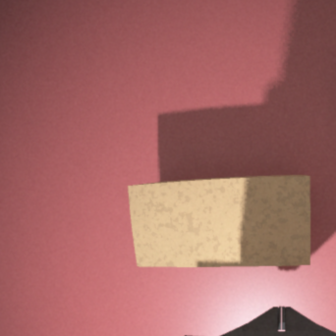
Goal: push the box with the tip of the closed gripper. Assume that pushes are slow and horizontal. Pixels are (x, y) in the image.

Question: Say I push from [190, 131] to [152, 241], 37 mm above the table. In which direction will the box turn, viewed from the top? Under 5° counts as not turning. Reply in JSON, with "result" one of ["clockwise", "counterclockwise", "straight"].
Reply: {"result": "counterclockwise"}
